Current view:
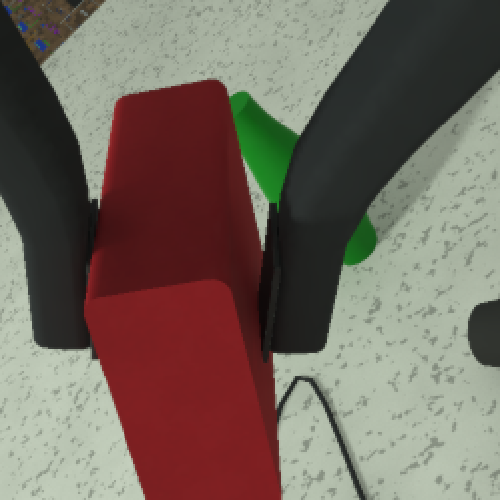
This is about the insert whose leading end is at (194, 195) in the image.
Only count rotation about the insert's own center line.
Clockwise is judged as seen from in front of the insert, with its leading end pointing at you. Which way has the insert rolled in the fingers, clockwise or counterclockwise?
clockwise
